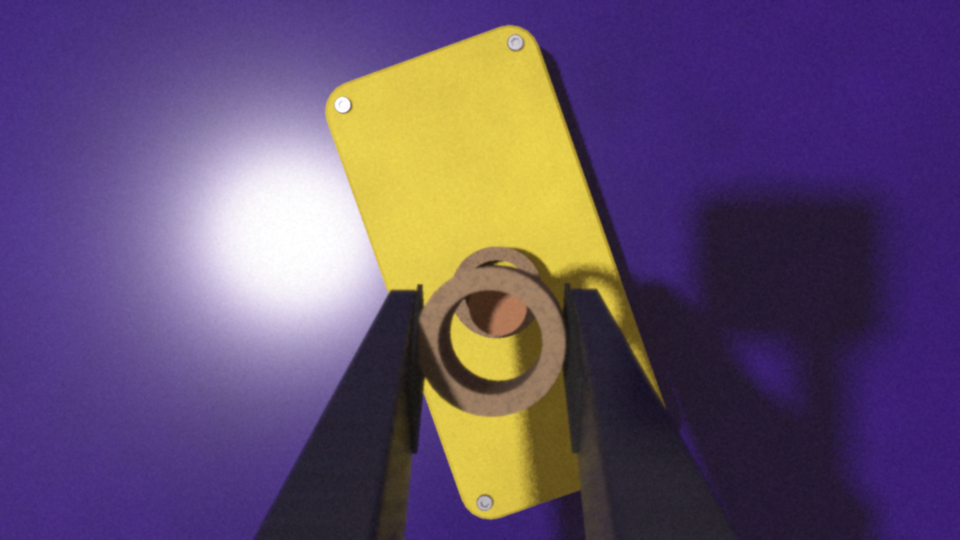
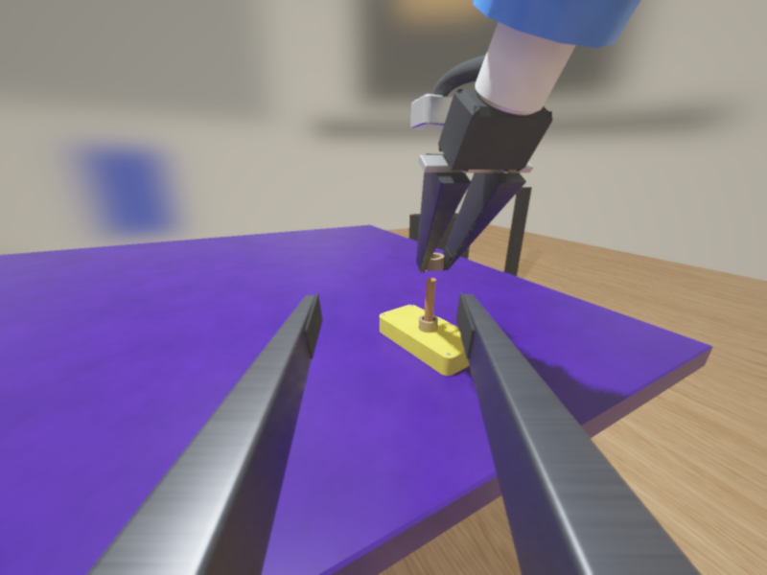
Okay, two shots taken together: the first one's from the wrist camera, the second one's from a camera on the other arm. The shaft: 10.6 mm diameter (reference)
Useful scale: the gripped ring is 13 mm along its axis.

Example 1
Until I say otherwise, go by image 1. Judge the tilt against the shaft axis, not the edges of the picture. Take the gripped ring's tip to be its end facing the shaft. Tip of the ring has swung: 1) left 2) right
2
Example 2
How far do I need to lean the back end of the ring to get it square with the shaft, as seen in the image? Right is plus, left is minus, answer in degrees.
6°
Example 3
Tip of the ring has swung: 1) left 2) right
2
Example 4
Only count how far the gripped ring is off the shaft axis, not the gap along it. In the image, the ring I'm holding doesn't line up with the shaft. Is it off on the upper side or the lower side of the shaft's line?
lower
